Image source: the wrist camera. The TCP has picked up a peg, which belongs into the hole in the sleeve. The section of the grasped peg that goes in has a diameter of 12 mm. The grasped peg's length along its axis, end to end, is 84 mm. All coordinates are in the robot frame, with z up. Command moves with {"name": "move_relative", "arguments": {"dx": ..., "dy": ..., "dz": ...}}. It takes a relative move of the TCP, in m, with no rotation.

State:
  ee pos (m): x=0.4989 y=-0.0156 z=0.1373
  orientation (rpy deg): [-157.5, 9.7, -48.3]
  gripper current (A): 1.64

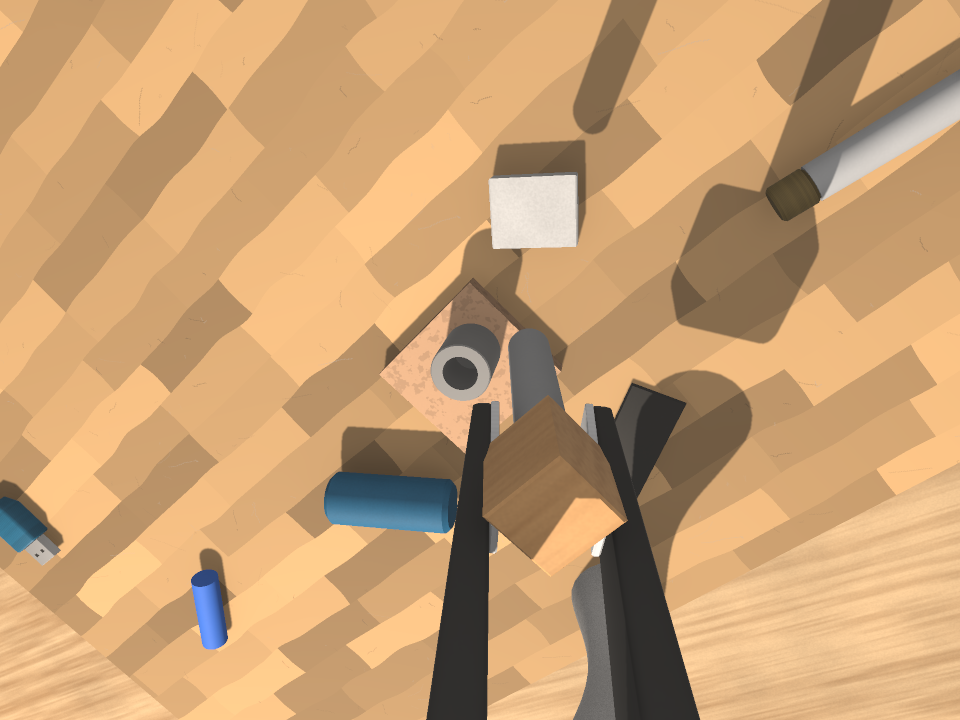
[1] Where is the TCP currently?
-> x=0.4989 y=-0.0156 z=0.1373

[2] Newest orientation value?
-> [-157.5, 9.7, -48.3]

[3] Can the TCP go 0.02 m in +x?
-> {"name": "move_relative", "arguments": {"dx": 0.0200, "dy": 0.0000, "dz": 0.0000}}

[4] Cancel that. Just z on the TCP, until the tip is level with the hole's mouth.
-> {"name": "move_relative", "arguments": {"dx": 0.0000, "dy": 0.0000, "dz": -0.0219}}
